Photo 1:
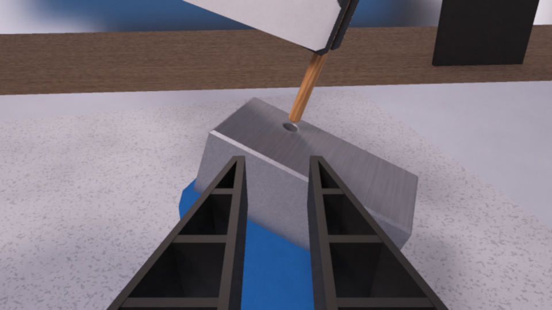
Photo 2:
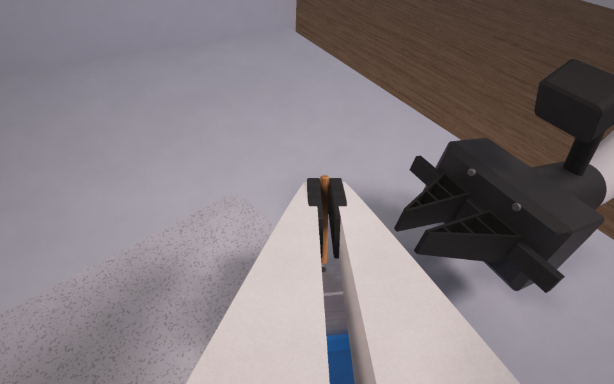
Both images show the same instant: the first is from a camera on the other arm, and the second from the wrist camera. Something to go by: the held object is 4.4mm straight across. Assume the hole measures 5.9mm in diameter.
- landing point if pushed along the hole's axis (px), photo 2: (322, 268)
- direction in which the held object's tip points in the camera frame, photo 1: [-0.32, 0.79, 0.53]
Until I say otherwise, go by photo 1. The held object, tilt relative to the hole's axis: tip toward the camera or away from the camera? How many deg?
0 degrees
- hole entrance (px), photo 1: (290, 126)
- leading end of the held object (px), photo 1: (293, 120)
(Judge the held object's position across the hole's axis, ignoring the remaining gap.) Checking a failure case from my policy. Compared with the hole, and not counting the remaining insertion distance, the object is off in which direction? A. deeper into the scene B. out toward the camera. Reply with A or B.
B
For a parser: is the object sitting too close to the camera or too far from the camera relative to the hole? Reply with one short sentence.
It is too close to the camera.
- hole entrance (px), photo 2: (320, 268)
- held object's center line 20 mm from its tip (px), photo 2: (323, 229)
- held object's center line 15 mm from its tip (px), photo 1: (308, 84)
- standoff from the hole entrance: 3.6 mm
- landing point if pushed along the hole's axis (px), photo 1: (290, 128)
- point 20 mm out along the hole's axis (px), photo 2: (320, 236)
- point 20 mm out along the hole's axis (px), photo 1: (310, 79)
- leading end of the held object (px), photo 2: (322, 262)
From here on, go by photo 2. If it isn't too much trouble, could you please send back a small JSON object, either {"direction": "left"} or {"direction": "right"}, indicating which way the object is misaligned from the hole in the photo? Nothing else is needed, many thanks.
{"direction": "right"}
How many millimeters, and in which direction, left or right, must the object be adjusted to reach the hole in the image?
1.3 mm, left
